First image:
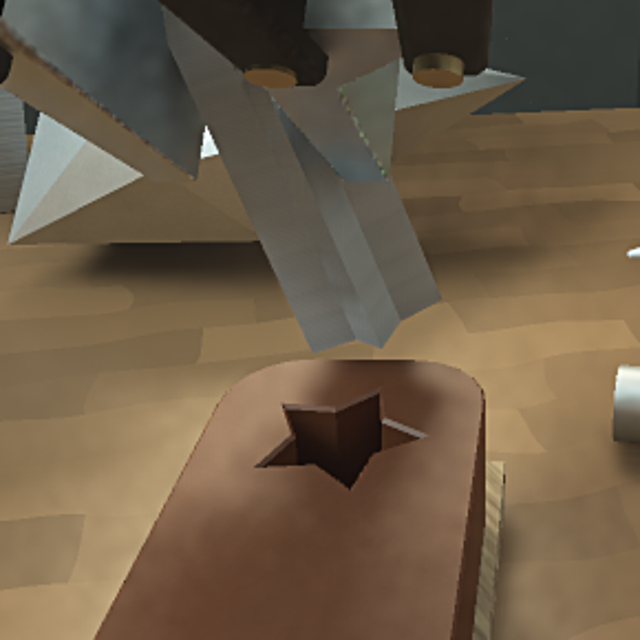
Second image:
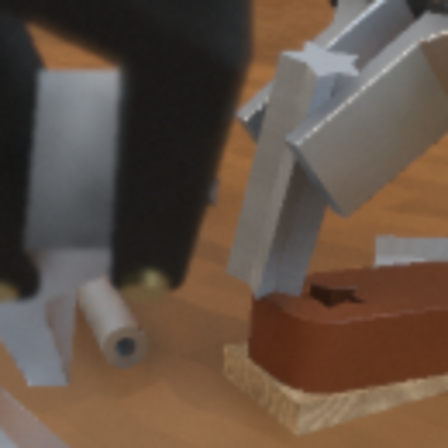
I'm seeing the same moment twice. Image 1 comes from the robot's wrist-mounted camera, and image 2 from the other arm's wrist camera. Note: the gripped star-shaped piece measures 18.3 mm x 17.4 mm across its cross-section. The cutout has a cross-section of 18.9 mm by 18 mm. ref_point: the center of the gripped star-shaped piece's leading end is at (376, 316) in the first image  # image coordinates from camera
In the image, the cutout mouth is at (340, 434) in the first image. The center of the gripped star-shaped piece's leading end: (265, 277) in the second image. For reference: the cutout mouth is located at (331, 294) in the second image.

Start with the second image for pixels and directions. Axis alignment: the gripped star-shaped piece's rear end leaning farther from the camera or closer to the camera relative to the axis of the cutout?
closer
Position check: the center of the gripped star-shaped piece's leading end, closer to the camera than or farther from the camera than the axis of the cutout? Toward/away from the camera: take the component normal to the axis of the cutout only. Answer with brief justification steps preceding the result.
The second image: tip at (265, 277), cutout at (331, 294)
The first image: tip at (376, 316), cutout at (340, 434)
Let g be the gap along the axis, d the offset away from the second image's camera, and s the offset to the right in the second image
s ≈ -16.2 mm
In the second image it looks 2.6 mm out along the axis: 0.95 g + 0.31 d + 0.01 s = 2.6
In the first image it looks 5.6 mm across the axis (right is positive): 0.7 d - 0.72 s = 5.6
Solving: g = 5.7 mm, d = -8.7 mm
Answer: closer
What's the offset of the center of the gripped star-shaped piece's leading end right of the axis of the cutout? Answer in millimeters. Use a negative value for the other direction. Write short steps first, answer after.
Tip at (265, 277), cutout at (331, 294)
Gap along the axis ≈ 5.7 mm
Pushed straight in, it lands at (263, 300)
Its miss has a component of 67.0 px left
Scale that way ≈ 4.13 px/mm
Offset = 67.0 / 4.13 = 16.2 mm
Answer: -16.2
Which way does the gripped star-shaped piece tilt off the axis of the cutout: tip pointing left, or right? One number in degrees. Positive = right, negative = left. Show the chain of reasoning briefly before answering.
Tip at (265, 277)
50 mm back along its center line: (319, 83)
If it were straight, that would be at (279, 61)
The difference has a component of 42.4 px right
At about 4.7 px/mm, that's 42.4 / 4.7 = 9.0 mm
Its rear end leans asin(9.0 / 50) = 10° that way, so its tip points left
Answer: -10
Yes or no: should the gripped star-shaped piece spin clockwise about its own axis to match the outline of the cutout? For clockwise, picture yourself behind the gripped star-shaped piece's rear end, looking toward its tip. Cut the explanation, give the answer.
no
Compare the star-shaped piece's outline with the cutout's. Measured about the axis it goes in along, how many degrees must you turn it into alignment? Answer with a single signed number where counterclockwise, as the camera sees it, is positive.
+4 degrees
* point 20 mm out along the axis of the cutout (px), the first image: (332, 290)
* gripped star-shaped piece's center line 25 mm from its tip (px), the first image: (306, 156)
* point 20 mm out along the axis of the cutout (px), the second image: (338, 215)
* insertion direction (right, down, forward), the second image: [-0.04, 0.94, 0.33]
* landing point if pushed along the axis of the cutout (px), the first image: (378, 353)
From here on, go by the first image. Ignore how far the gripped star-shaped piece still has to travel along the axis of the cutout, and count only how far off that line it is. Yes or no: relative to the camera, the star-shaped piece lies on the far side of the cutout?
Yes
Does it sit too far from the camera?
Yes.
